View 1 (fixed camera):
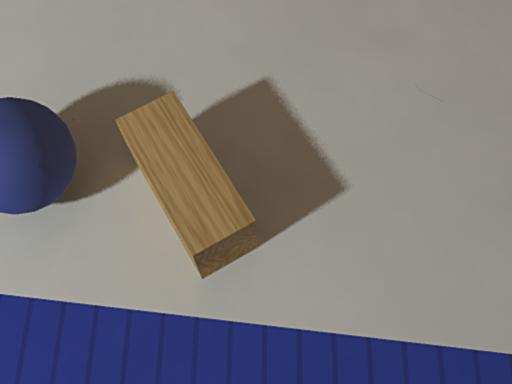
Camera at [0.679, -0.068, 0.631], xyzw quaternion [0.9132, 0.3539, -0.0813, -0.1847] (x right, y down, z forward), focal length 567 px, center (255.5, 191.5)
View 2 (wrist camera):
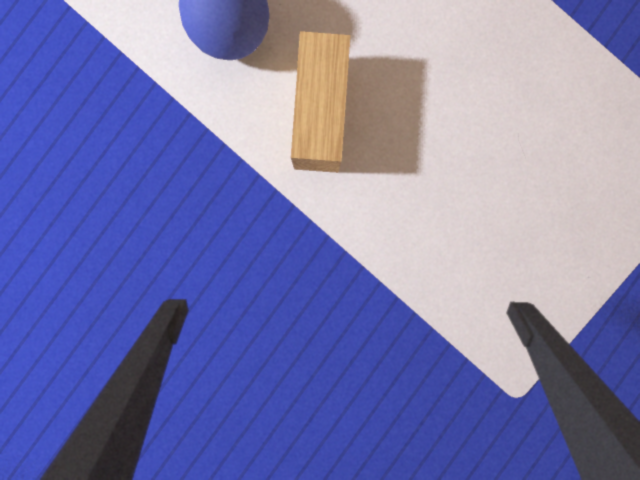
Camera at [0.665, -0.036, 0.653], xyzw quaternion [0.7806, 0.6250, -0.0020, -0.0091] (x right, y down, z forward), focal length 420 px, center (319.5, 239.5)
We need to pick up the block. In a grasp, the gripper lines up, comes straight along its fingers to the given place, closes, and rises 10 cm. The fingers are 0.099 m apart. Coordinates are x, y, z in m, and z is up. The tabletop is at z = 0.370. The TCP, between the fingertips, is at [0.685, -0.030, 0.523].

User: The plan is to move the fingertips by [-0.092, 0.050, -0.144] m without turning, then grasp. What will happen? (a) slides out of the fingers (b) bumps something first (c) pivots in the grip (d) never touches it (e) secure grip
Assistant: b

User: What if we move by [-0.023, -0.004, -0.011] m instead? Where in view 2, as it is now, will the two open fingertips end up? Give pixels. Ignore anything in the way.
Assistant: [171, 235] and [466, 238]

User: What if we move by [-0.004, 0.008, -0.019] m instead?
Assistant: [223, 281] and [501, 283]

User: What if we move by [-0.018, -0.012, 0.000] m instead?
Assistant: [136, 254] and [456, 257]
